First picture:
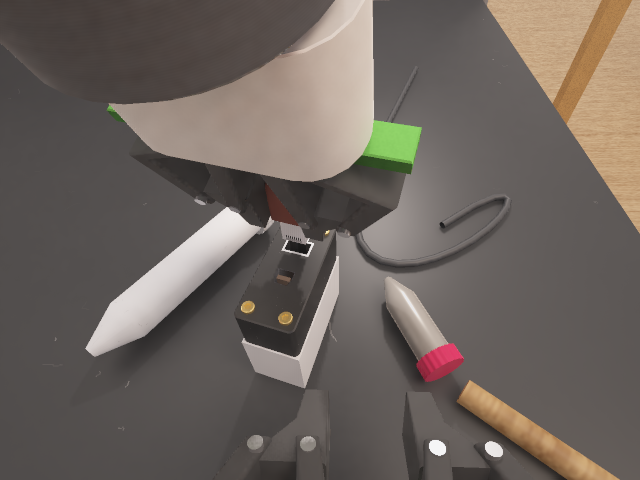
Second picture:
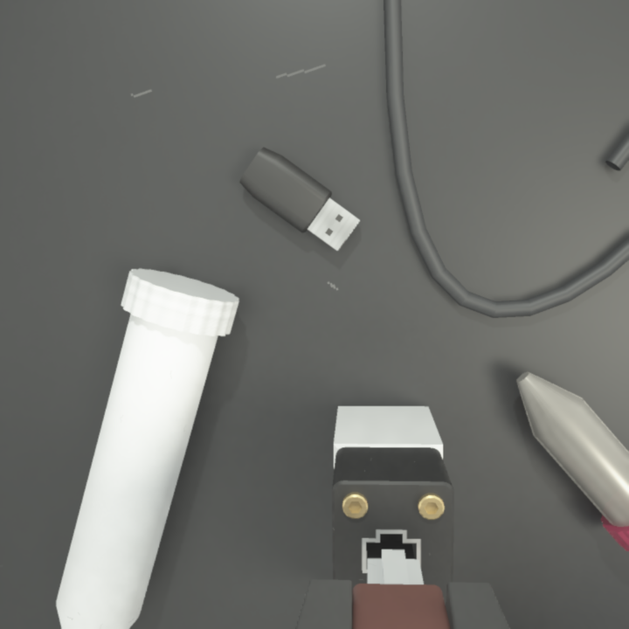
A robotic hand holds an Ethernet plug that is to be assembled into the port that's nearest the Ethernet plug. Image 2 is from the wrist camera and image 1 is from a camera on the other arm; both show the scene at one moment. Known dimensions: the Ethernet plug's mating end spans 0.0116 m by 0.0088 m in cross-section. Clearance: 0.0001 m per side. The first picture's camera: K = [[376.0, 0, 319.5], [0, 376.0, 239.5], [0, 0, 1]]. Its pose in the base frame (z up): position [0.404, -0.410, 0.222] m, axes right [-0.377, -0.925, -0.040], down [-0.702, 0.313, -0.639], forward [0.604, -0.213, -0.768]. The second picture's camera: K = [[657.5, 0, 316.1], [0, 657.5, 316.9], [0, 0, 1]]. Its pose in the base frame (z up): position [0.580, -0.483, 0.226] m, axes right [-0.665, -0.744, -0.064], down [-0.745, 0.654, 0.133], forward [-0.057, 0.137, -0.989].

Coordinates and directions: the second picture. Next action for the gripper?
It's lined up and straight, so push it straight in.
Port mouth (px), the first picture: [297, 246]
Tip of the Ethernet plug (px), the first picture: [296, 236]
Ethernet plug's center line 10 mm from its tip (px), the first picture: [294, 222]
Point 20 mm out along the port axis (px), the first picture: [294, 218]
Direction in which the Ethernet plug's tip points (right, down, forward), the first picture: [0.04, 0.64, 0.77]
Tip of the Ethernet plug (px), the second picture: [392, 572]
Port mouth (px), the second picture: [391, 556]
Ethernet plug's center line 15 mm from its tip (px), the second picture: [396, 610]
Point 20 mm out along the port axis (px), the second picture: [396, 603]
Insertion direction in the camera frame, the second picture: [0.06, -0.13, 0.99]
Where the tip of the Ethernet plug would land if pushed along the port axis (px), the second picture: [391, 555]
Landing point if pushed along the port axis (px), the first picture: [298, 246]
